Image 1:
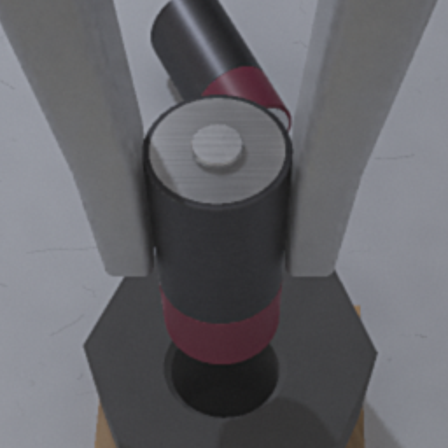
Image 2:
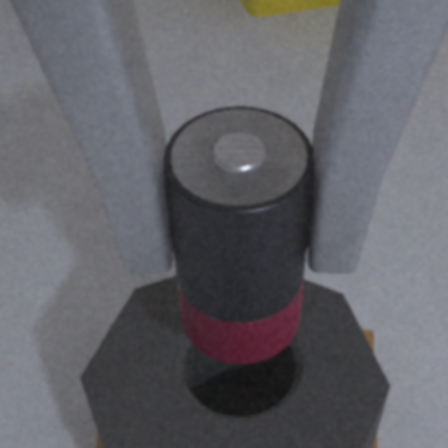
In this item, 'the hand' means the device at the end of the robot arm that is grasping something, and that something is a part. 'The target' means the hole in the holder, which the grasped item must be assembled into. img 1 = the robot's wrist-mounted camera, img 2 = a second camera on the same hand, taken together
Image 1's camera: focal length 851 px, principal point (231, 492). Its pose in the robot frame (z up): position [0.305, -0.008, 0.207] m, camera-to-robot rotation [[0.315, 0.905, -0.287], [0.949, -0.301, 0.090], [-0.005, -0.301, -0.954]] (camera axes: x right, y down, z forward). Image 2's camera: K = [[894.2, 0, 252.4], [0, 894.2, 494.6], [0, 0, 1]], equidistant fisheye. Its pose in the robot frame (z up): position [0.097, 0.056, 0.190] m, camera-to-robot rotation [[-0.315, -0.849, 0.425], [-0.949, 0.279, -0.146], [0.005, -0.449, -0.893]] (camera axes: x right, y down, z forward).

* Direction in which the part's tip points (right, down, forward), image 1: [0.01, 0.38, 0.93]
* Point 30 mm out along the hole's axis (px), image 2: (238, 291)
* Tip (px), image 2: (240, 313)
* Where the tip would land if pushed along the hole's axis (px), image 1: (223, 364)
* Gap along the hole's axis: 22 mm
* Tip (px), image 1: (222, 315)
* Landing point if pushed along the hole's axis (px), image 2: (241, 364)
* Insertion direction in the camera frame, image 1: [0.00, 0.38, 0.93]
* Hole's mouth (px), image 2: (239, 363)
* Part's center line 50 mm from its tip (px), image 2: (239, 154)
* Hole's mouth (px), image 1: (225, 366)
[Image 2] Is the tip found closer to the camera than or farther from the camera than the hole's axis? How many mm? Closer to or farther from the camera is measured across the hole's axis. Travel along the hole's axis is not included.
0 mm
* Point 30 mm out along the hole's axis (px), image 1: (223, 295)
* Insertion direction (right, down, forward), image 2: [0.00, 0.38, 0.93]
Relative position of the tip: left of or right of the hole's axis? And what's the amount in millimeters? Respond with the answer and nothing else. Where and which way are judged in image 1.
0 mm
